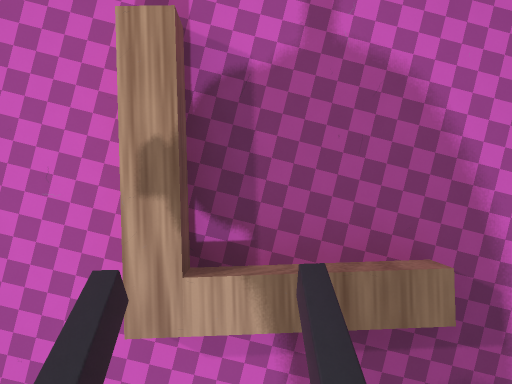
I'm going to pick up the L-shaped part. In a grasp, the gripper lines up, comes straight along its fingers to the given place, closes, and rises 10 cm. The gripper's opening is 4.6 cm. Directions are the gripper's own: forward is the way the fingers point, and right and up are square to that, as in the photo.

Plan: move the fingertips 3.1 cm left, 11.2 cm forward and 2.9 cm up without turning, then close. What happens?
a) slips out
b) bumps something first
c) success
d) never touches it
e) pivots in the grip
c

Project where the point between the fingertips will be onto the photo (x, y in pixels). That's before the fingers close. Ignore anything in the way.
(154, 58)

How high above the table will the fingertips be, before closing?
0.9 cm

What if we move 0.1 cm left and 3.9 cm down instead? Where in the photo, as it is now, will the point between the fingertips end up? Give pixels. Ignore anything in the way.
(217, 363)

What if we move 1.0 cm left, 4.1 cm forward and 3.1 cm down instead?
(199, 258)

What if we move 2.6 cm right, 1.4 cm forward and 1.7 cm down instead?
(297, 282)
